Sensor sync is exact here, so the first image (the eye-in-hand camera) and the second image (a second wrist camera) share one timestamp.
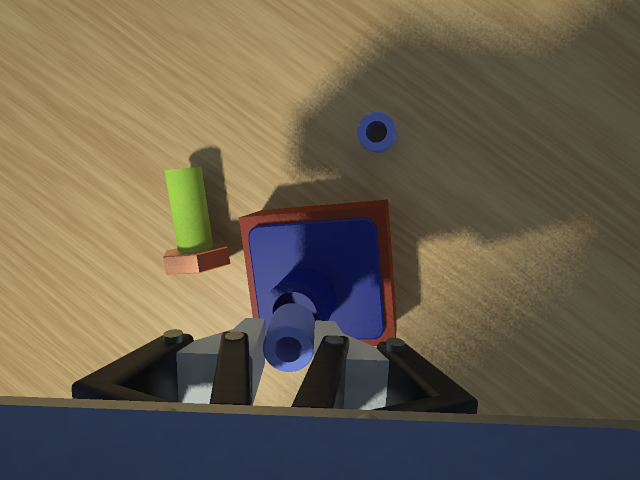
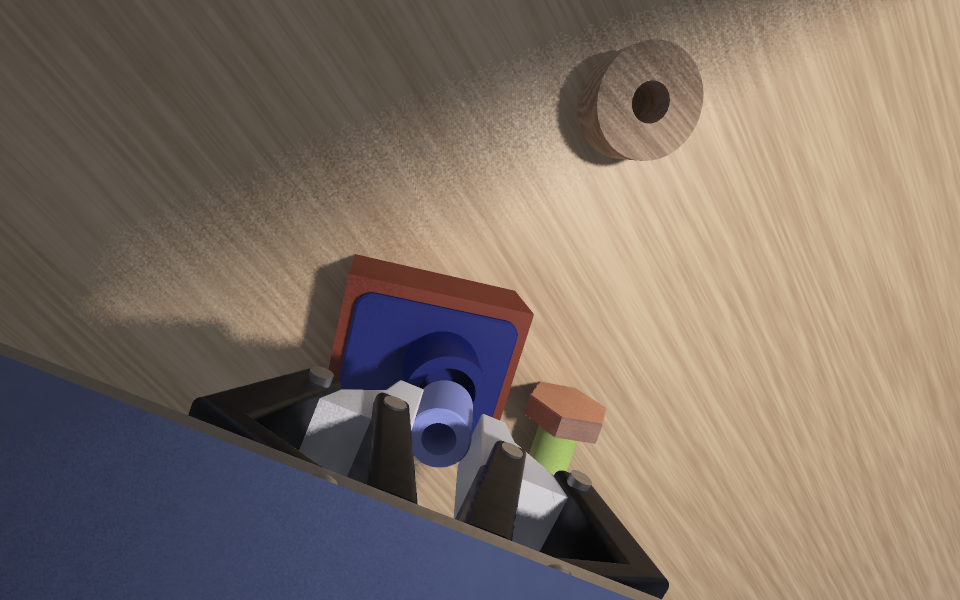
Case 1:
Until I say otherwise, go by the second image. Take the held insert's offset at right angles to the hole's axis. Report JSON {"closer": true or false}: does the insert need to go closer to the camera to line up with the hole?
{"closer": false}

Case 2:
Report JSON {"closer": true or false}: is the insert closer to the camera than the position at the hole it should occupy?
{"closer": true}

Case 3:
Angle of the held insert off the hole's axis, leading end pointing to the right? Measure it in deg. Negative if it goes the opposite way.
9

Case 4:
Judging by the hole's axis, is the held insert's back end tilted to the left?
Yes

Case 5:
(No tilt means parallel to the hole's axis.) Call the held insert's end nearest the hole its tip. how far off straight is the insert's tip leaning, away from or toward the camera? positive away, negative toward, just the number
+7°

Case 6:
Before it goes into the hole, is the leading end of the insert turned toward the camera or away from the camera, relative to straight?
away
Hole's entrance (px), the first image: (294, 314)
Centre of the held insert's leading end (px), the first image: (292, 324)
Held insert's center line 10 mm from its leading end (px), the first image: (290, 338)
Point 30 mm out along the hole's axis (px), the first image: (265, 354)
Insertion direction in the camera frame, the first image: [0.20, -0.19, 0.96]
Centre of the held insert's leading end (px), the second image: (444, 407)
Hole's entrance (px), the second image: (446, 395)
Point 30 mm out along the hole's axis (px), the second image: (461, 461)
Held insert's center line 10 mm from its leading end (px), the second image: (441, 424)
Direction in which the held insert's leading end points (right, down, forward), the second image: [0.01, -0.21, 0.98]
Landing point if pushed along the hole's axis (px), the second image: (441, 392)
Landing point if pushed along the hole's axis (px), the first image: (299, 315)
